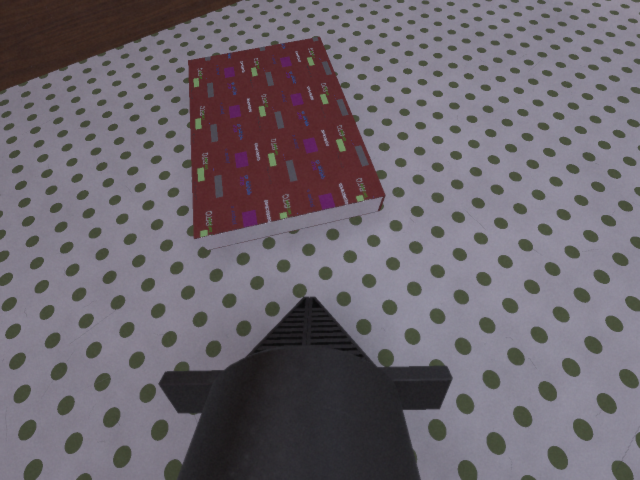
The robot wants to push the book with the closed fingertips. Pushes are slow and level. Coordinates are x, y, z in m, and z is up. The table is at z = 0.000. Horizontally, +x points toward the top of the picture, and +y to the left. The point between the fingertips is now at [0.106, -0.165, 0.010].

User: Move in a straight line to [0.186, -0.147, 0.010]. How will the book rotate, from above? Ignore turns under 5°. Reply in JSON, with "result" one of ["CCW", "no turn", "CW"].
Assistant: {"result": "no turn"}

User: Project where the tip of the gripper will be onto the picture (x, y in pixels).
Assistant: [287, 194]
